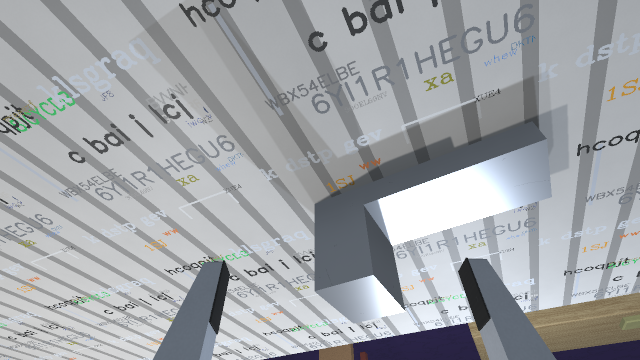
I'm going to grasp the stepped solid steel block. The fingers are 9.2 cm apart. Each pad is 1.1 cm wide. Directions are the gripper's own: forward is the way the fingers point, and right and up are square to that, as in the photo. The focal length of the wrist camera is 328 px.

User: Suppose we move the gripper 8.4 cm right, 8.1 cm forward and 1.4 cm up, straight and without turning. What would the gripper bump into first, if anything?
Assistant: Nothing

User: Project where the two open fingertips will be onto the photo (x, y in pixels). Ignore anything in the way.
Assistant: (406, 117) and (576, 116)
